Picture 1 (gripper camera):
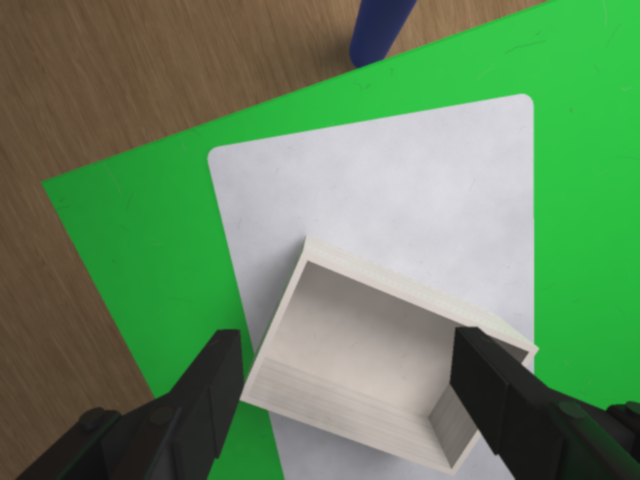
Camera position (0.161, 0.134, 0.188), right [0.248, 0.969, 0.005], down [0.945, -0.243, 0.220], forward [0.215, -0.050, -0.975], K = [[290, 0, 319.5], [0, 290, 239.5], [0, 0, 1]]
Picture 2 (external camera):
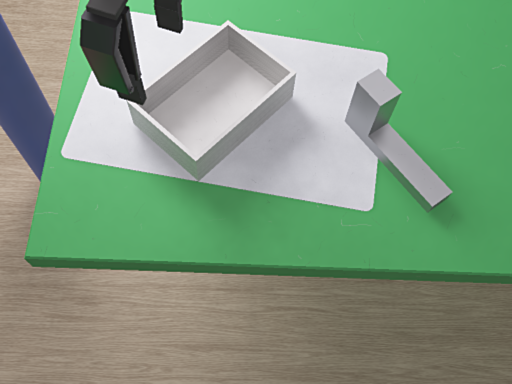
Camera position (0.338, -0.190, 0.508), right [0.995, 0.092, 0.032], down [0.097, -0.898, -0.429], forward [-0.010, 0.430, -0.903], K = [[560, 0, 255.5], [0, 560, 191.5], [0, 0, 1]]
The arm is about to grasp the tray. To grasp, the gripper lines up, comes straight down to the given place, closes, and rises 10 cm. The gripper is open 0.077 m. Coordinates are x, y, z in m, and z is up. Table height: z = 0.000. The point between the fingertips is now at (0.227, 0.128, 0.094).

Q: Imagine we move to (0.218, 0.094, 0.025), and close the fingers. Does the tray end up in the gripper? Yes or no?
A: No

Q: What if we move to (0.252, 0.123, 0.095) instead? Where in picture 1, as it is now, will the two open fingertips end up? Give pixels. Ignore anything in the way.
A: (248, 418) and (449, 416)

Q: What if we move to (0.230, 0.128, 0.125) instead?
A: (215, 443) and (508, 439)

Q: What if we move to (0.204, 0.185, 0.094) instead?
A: (381, 263) and (606, 261)
